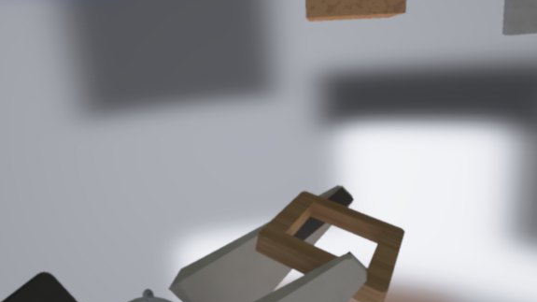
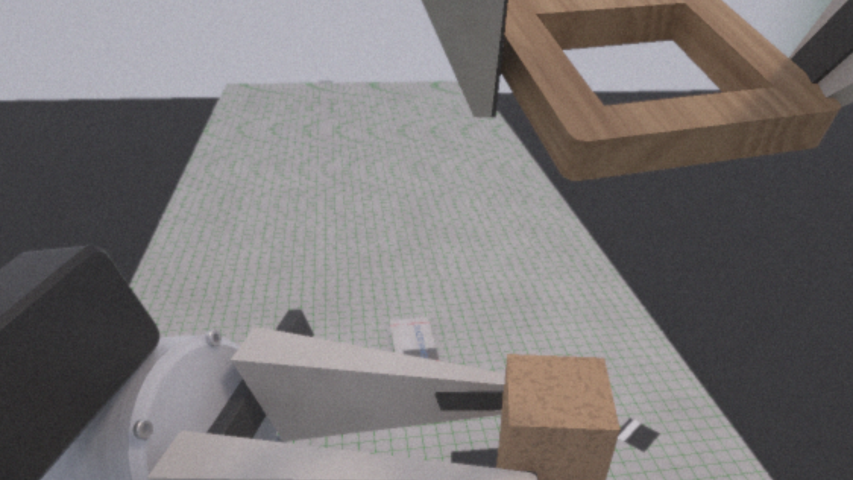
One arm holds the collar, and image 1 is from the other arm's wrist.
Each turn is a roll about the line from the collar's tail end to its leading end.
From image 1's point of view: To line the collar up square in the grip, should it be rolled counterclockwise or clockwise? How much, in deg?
Counterclockwise, 18 degrees

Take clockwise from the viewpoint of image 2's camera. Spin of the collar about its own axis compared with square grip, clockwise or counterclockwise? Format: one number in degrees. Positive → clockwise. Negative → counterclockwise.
-18

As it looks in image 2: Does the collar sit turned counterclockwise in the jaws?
Yes
